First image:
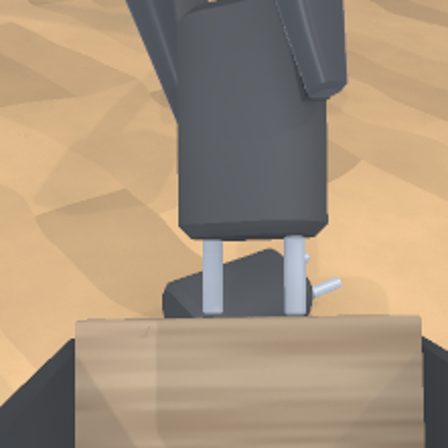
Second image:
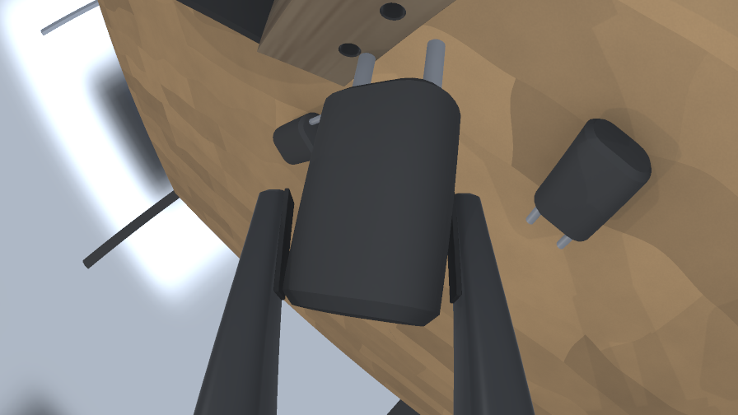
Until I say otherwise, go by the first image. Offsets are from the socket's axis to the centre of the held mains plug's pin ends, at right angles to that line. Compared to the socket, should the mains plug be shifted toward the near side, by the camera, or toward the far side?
Toward the near side, 9.4 mm.

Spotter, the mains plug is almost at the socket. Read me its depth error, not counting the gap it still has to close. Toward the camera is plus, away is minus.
-9.4 mm

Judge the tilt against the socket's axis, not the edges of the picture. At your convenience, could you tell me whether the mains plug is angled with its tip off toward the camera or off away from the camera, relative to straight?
Away

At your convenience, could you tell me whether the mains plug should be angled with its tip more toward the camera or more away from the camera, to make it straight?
Toward
